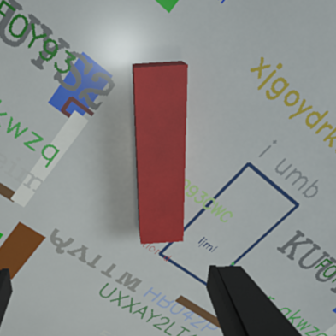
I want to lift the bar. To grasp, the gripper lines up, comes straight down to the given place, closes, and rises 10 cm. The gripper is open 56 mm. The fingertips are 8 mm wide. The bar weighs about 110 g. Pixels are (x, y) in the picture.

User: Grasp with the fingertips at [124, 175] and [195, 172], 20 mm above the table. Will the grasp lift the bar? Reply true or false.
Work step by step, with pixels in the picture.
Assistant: Way in: clear.
The fingers overlap it by 3 mm from their tips.
Width at the pads: 36 mm
Once gripped, the pads press on it head-on.
Weight: about 110 g
Center of mass: [159, 159], 9 mm horizontally from the middle of where it's gripped
The pads can hold that.
Answer: true
